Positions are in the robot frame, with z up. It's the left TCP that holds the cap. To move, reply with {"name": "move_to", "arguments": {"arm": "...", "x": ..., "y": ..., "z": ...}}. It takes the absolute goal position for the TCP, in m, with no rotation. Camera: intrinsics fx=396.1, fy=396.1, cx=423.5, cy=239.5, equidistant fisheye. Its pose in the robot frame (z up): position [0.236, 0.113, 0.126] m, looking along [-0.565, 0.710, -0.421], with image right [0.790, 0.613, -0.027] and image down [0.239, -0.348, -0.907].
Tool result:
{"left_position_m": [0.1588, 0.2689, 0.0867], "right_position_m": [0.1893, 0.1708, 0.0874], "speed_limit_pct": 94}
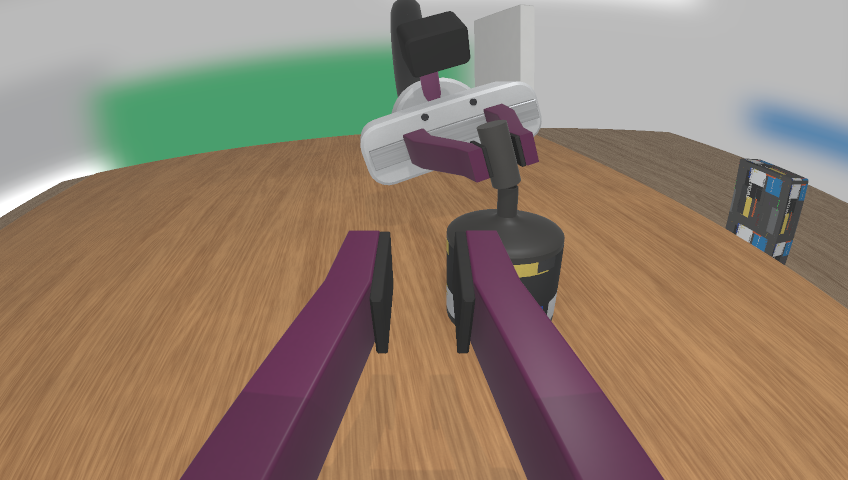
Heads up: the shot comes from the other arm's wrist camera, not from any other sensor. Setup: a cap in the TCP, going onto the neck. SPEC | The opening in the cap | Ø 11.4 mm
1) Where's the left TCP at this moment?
[0.1588, 0.2689, 0.0867]
